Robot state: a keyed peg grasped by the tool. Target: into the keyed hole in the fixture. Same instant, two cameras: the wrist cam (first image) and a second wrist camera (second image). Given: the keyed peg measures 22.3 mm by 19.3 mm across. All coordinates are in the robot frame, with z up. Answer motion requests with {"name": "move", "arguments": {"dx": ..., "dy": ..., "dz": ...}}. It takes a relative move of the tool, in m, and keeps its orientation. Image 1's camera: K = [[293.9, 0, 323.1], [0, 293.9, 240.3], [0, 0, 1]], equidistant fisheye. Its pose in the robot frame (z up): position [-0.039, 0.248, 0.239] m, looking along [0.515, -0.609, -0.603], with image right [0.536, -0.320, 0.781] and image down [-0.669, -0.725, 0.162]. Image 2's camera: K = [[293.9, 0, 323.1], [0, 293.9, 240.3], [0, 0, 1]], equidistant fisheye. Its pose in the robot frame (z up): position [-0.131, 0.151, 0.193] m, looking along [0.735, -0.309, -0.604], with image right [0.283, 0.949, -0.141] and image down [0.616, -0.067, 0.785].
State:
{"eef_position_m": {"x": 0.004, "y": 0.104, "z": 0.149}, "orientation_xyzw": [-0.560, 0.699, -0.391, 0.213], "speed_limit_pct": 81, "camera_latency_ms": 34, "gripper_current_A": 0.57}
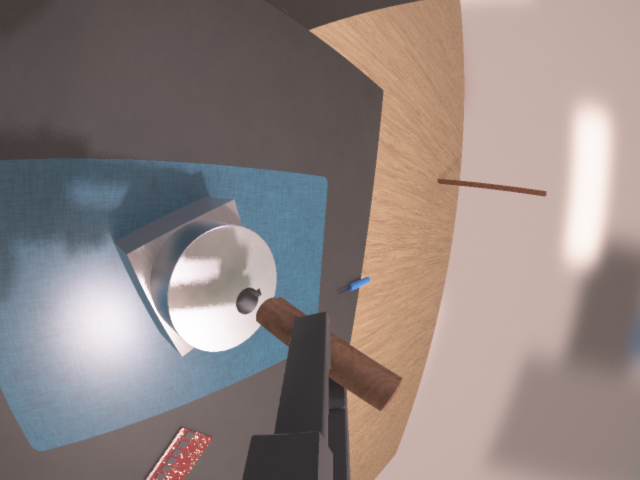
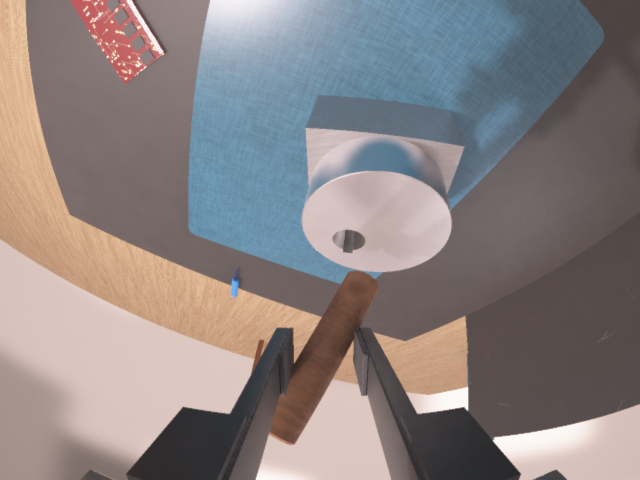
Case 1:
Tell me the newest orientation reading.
[-0.560, 0.699, -0.391, 0.213]
